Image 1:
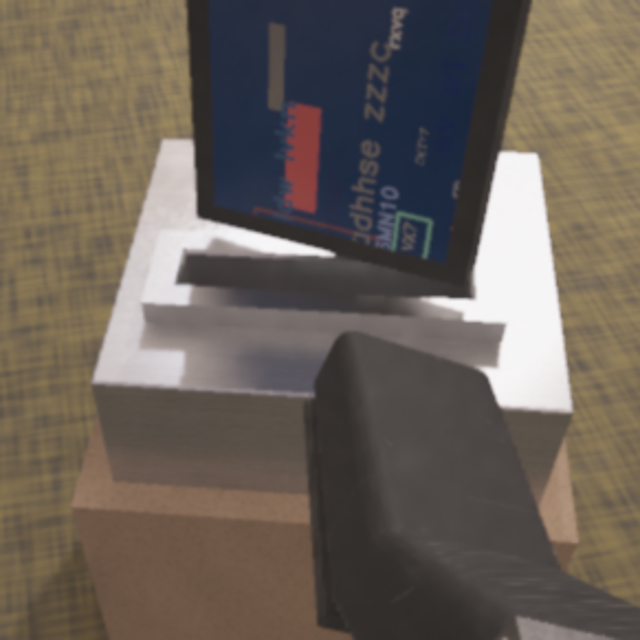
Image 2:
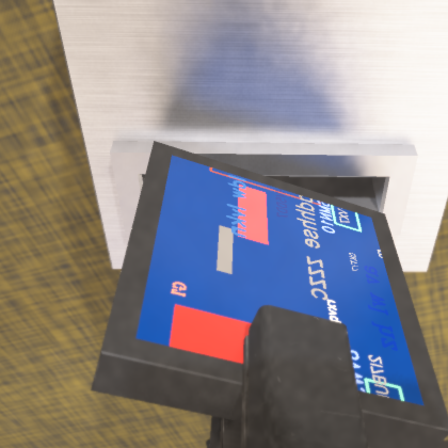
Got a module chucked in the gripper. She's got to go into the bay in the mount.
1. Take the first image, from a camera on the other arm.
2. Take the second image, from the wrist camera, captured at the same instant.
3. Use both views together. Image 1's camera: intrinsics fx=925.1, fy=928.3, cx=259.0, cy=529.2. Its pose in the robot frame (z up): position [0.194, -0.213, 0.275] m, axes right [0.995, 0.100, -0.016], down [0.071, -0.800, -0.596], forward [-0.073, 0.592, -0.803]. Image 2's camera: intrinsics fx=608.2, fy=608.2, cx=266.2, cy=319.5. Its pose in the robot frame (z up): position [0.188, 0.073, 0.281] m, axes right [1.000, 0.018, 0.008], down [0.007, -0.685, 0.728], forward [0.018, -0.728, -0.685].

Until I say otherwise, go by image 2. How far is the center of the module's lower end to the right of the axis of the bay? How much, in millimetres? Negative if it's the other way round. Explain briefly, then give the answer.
Leading end at (268, 194), bay at (263, 196)
Gap along the axis ≈ 5.7 mm
Pushed straight in, it lands at (268, 182)
Its miss has a component of 4.7 px to the right
Scale that way ≈ 3.46 px/mm
Offset = 4.7 / 3.46 = 1.4 mm
So: 1.4
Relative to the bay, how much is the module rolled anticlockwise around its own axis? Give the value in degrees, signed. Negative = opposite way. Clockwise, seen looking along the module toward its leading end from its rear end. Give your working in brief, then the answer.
Across its leading end, its midline runs from (149, 157) to (376, 227)
Matched to the bay, that would run from (147, 194) to (388, 194)
So it's rolled about 19° clockwise
So: -19
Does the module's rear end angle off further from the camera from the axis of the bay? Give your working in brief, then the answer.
If it were straight, the module would be seen about 35° from end-on
It's seen about 30° from end-on
Its rear end leans 35 - 30 = 5° nearer to the camera, so its leading end points further from the camera
So: no
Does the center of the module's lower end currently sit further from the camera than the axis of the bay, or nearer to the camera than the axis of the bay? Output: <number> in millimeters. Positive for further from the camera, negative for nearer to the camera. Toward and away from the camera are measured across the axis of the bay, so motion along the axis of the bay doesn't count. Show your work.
Image 2: leading end at (268, 194), bay at (263, 196)
Image 1: leading end at (332, 241), bay at (325, 273)
Let g be the gap along the axis, d the offset away from image 2's camera, and s the offset to the right in image 2
s ≈ 1.4 mm
In image 2 it looks -0.5 mm out along the axis: 0.58 g + 0.82 d - 0.01 s = -0.5
In image 1 it looks 7.3 mm out along the axis: 0.79 g - 0.62 d = 7.3
Solving: g = 5.6 mm, d = -4.6 mm
So: -4.6
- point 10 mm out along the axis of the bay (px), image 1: (327, 237)
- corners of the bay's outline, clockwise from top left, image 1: (185, 250), (471, 264), (473, 298), (178, 282)
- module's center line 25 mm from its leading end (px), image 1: (340, 138)
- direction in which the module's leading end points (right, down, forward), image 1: [-0.01, 0.66, 0.75]
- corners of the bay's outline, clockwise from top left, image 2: (141, 176), (386, 179), (379, 214), (146, 212)
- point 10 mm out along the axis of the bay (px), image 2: (264, 217)
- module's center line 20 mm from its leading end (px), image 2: (270, 234)
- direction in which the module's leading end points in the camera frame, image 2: [-0.02, -0.67, 0.74]
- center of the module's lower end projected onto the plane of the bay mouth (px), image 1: (331, 261)
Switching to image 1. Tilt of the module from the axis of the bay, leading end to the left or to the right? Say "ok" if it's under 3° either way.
ok
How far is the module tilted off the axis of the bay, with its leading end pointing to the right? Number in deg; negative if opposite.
-1
